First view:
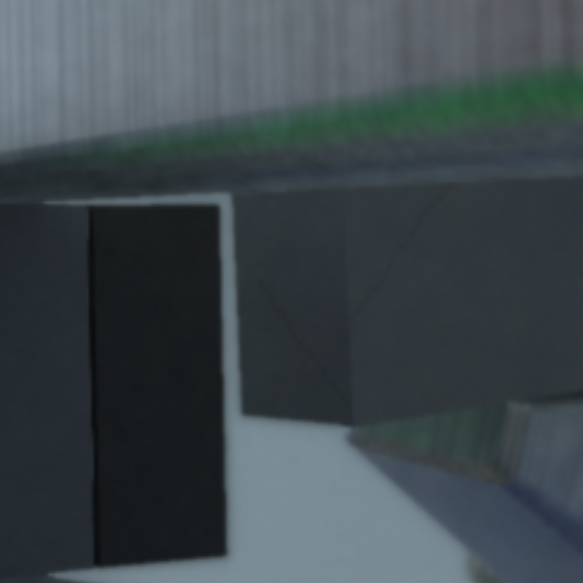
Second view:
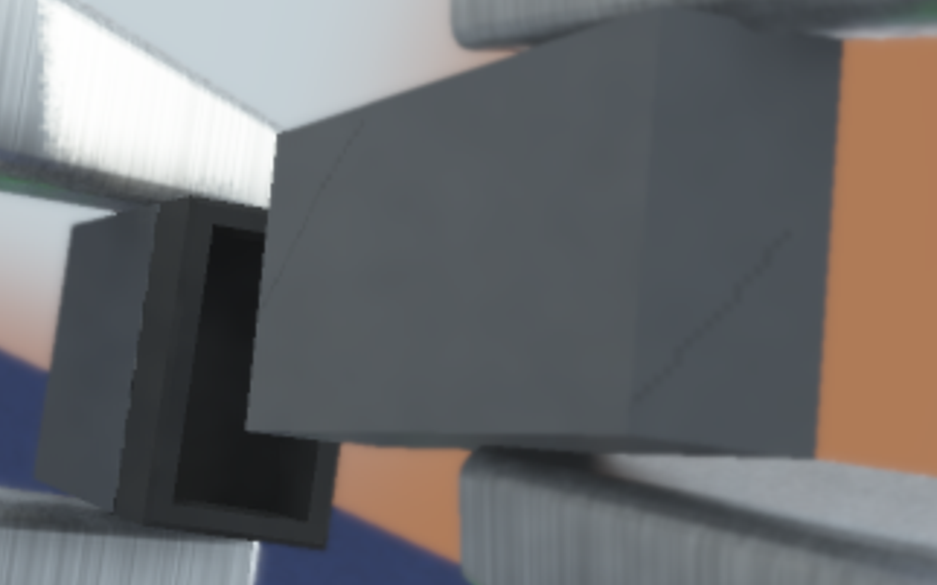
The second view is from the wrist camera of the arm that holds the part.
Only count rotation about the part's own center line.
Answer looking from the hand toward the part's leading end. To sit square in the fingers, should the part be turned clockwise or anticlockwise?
Anticlockwise
